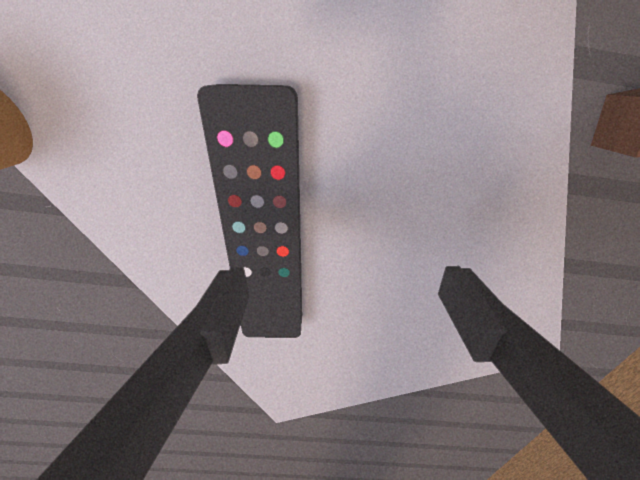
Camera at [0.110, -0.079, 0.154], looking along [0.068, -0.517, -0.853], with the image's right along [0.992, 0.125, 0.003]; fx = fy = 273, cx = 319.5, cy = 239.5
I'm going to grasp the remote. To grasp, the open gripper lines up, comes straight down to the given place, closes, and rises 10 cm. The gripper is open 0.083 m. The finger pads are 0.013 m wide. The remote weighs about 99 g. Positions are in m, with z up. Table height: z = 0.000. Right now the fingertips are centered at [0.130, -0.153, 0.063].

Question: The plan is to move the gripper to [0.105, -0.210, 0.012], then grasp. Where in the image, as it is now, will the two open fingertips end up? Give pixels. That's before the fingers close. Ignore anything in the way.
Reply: [227, 293] and [348, 292]

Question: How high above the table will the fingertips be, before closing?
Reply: 0.012 m

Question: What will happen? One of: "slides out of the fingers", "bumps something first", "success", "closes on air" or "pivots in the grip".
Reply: success
